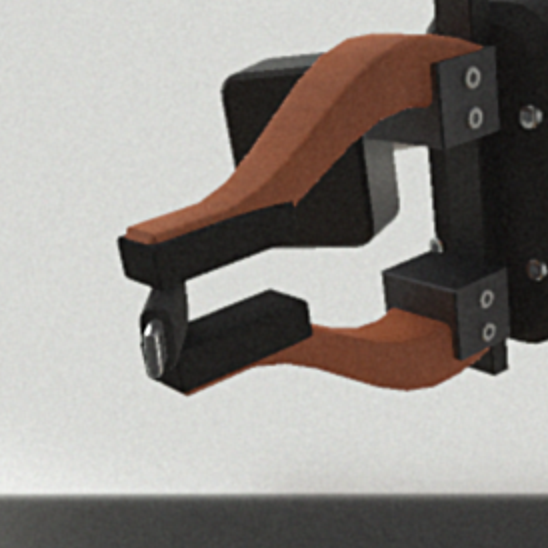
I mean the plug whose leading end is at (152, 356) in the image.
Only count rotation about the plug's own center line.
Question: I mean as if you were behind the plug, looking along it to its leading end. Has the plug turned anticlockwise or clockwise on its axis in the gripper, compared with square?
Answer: Anticlockwise
